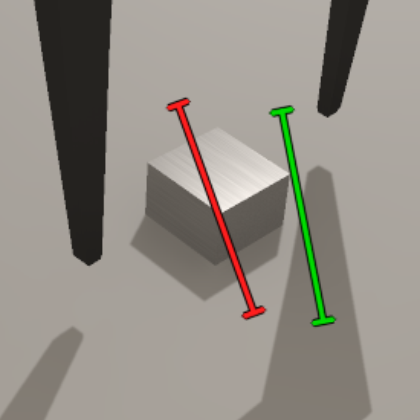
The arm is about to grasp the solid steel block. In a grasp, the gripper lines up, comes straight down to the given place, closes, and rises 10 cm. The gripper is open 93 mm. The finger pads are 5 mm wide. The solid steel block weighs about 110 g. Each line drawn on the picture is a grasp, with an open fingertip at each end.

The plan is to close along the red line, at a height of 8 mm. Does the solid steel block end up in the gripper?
Yes.
